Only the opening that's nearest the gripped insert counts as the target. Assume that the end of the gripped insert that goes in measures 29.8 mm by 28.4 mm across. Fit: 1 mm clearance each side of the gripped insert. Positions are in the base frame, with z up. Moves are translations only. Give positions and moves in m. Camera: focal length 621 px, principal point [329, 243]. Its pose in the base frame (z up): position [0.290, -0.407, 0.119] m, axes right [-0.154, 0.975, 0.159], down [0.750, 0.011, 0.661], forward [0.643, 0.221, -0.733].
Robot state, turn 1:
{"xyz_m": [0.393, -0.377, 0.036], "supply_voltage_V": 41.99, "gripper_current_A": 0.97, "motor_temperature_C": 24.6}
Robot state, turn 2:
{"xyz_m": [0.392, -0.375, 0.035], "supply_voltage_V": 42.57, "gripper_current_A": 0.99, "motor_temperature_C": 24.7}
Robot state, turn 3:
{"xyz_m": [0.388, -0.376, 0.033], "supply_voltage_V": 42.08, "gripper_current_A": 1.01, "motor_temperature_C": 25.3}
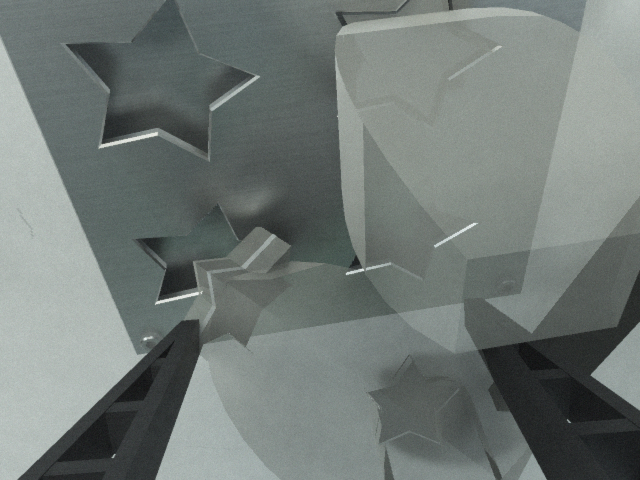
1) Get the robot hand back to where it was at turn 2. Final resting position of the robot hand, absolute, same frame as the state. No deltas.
[0.392, -0.375, 0.035]
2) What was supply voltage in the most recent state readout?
42.08 V
